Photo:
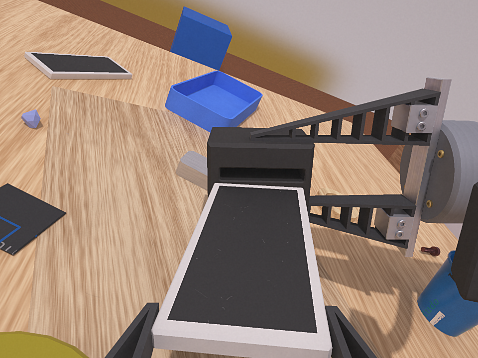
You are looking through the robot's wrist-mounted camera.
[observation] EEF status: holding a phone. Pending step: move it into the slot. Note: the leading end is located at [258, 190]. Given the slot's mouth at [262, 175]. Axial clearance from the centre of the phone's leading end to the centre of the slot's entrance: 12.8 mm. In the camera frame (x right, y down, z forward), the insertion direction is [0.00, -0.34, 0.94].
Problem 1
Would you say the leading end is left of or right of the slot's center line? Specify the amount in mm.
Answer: left, 4.0 mm
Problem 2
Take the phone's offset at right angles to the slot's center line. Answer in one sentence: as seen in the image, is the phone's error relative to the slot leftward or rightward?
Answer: Its error is leftward.
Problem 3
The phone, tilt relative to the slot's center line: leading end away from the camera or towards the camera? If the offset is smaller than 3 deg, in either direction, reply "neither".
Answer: neither
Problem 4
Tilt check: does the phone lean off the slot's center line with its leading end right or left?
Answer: right
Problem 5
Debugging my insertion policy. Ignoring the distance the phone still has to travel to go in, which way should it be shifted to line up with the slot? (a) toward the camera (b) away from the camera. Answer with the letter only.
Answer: a
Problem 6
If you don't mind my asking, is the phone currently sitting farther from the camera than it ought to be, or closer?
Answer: farther
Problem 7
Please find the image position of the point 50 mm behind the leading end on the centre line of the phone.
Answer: [253, 232]
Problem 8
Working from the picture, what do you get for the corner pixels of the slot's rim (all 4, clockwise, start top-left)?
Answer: [219, 167], [305, 169], [304, 182], [219, 180]
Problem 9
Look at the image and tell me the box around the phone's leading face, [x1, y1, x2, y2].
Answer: [216, 184, 301, 197]
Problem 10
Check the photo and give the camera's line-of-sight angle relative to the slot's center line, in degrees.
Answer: 20 deg
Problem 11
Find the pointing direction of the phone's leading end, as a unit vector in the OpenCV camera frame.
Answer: [0.10, -0.37, 0.93]
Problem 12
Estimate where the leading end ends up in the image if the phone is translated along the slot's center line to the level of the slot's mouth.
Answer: [257, 183]
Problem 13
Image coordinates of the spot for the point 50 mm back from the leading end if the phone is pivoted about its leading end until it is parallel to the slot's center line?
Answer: [263, 230]
